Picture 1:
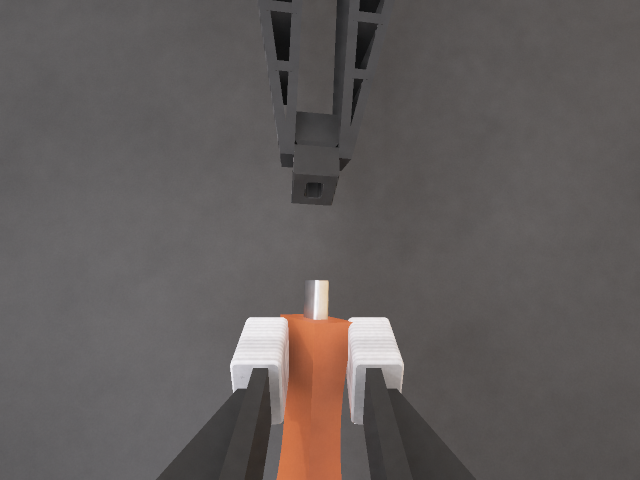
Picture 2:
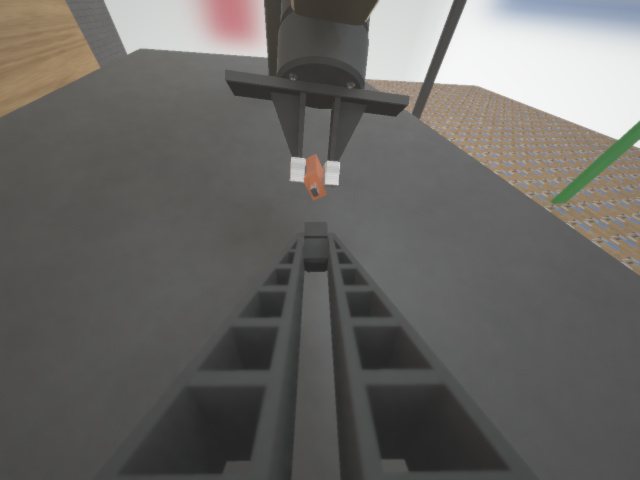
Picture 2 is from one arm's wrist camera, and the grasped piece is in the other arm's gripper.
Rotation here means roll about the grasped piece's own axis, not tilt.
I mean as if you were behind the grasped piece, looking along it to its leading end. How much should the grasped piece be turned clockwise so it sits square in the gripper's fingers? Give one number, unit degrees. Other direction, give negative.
-31

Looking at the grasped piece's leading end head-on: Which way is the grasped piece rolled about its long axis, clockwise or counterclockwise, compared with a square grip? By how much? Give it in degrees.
31 deg counterclockwise

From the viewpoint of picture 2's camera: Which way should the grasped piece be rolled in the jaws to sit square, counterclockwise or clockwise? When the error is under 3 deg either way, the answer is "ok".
clockwise

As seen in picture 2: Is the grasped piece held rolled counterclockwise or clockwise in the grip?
counterclockwise
